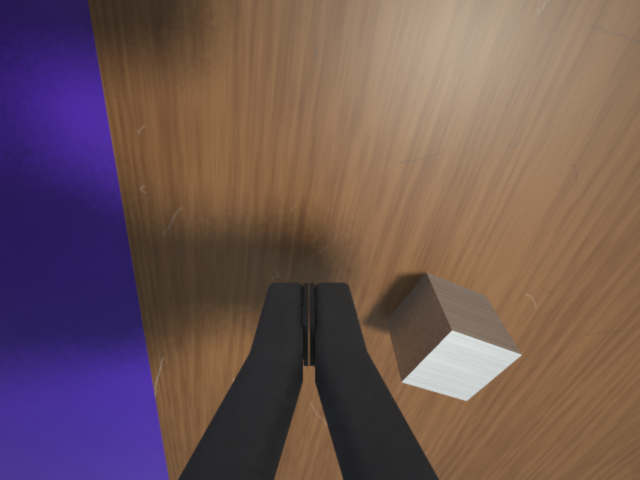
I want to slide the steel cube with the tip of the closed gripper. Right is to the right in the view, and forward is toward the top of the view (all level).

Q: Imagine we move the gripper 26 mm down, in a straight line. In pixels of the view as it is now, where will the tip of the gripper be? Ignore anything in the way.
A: (309, 250)

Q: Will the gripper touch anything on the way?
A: Yes.
